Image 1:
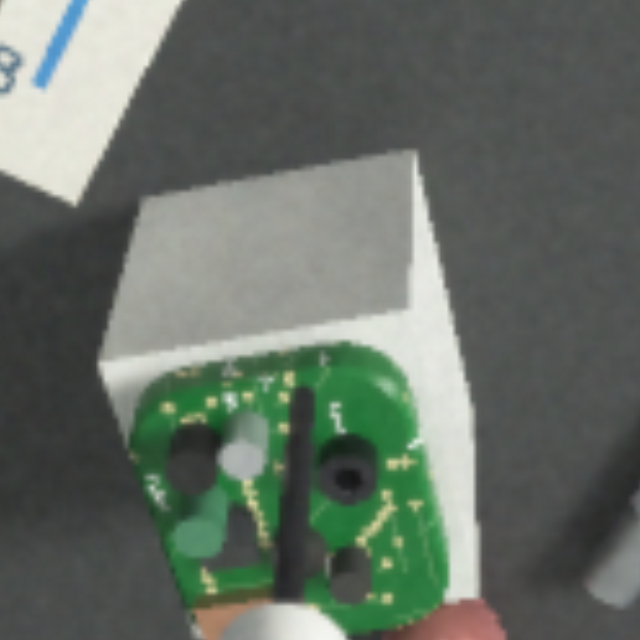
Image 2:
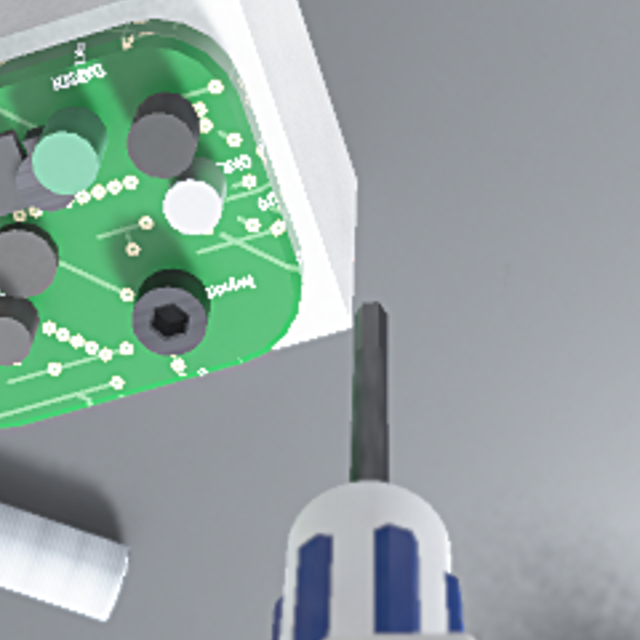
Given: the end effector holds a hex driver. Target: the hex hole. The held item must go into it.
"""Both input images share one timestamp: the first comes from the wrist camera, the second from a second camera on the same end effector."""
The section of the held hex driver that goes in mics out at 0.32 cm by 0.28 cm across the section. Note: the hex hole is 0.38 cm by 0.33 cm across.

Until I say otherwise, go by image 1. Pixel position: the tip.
x=303, y=394
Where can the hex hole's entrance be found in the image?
x=347, y=480
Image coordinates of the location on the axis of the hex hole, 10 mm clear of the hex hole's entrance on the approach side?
x=344, y=531
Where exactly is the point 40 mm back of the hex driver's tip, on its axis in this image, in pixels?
x=284, y=631
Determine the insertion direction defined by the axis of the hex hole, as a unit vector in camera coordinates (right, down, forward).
[0.03, -0.58, 0.81]
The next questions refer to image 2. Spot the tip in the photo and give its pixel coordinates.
x=371, y=314
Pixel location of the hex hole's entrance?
x=169, y=322
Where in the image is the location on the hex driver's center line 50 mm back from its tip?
x=368, y=600
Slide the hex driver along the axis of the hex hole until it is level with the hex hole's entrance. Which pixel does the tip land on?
x=372, y=265
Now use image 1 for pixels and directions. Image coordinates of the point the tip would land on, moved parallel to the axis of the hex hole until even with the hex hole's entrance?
x=309, y=337
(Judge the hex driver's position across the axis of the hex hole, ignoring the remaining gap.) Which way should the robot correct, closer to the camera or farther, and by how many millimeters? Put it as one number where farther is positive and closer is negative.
+20.5 mm
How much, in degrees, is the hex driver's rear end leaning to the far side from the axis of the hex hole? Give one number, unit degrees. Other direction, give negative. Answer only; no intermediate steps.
-0.2
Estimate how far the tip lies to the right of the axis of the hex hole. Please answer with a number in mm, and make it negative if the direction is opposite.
-5.9
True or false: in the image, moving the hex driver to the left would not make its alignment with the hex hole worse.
False
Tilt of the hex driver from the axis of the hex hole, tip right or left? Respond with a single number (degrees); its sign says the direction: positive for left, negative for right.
0.7
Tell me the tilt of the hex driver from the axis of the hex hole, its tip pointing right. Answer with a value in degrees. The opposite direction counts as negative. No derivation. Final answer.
-0.7
